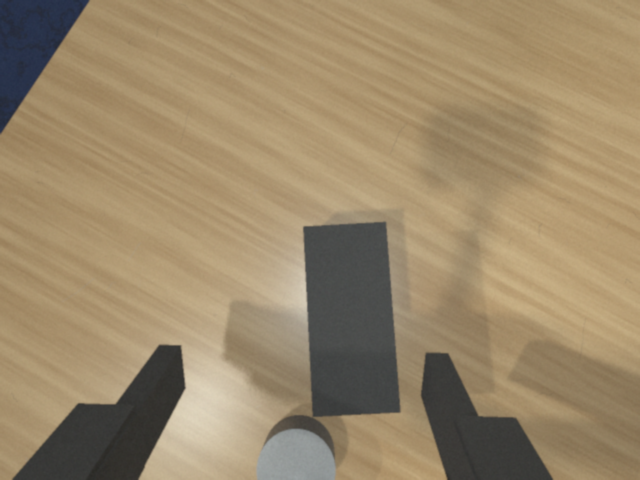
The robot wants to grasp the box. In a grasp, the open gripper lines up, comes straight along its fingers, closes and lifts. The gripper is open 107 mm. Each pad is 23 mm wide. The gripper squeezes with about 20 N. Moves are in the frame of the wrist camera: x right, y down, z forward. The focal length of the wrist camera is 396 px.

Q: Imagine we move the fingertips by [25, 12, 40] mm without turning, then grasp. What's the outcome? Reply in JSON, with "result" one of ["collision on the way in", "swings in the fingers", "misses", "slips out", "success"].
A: {"result": "success"}

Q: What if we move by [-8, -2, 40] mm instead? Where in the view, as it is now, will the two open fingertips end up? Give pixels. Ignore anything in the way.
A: [194, 339] and [388, 344]

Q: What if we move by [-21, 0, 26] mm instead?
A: [160, 350] and [368, 356]

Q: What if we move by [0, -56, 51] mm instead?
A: [214, 242] and [399, 246]
